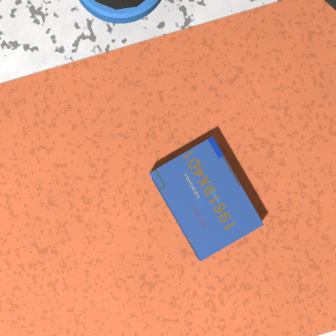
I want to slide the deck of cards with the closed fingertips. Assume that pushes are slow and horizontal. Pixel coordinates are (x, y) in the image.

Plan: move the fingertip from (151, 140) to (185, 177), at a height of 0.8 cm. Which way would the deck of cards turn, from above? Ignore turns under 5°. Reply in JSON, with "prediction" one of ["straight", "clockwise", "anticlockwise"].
{"prediction": "straight"}
